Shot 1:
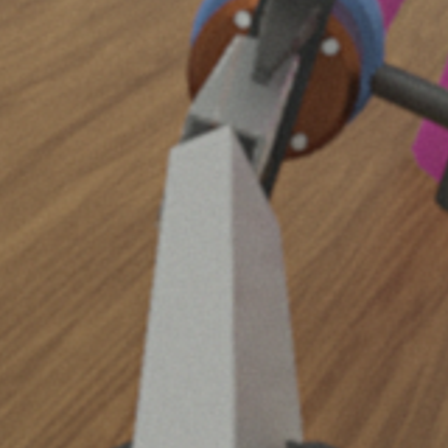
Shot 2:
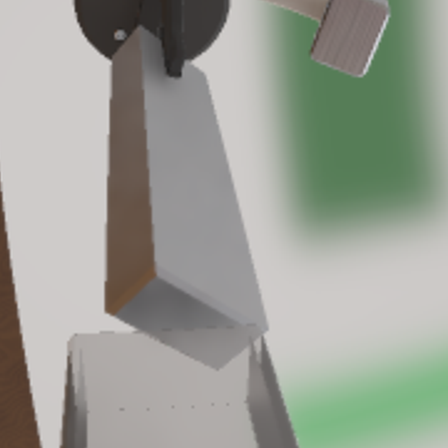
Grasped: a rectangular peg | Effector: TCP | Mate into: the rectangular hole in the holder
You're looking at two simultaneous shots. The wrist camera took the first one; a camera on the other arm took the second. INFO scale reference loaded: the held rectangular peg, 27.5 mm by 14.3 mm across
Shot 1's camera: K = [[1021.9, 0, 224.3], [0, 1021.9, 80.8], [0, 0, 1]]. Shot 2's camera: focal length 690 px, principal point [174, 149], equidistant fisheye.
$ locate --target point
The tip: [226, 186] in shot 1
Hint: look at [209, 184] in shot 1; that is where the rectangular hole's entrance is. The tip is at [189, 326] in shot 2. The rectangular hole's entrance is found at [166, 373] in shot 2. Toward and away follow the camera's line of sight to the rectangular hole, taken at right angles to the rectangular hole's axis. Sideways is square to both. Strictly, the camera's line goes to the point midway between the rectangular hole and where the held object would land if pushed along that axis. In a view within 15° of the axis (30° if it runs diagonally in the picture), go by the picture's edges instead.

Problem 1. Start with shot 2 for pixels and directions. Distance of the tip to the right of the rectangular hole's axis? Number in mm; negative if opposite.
5.1
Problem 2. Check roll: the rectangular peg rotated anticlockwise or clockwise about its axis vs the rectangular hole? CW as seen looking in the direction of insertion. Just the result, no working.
anticlockwise
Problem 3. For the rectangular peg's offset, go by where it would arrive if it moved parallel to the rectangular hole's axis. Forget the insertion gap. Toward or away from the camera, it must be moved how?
Away from the camera
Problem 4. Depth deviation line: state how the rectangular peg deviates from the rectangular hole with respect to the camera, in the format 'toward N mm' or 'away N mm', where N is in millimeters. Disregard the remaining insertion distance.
toward 3.8 mm
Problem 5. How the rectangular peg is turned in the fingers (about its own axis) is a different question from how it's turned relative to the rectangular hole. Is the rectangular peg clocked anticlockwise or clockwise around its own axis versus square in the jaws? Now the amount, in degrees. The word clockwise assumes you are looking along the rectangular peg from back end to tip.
anticlockwise, 24°
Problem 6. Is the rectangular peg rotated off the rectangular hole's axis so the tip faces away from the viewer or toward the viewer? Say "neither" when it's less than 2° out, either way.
away
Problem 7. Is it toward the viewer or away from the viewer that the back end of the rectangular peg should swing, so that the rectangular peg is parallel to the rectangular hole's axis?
away
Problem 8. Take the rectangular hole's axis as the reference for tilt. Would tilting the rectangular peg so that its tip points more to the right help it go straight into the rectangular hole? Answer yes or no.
yes
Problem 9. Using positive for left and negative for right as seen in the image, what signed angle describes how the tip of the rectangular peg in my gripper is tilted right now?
2°
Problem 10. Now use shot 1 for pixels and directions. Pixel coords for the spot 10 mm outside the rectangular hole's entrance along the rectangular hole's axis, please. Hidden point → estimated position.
[200, 202]
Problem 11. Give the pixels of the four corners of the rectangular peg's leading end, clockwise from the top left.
[178, 149], [227, 128], [272, 222], [224, 241]
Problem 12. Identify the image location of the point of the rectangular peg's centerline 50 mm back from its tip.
[226, 306]
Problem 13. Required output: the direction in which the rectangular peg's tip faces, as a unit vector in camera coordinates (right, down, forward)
[0.00, -0.33, 0.94]
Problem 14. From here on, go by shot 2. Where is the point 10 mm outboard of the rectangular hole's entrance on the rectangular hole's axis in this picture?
[163, 340]
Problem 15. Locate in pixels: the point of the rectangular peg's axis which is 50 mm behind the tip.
[171, 176]
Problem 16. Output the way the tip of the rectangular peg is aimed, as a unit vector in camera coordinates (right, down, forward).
[0.07, 0.51, -0.86]
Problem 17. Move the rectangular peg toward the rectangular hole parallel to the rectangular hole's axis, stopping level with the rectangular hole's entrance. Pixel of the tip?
[193, 352]
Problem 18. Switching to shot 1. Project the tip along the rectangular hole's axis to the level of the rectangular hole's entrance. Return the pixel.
[231, 173]
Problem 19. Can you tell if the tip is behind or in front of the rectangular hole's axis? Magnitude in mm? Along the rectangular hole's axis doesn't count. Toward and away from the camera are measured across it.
in front, 5.2 mm
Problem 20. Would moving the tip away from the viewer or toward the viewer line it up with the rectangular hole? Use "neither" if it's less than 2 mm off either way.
away
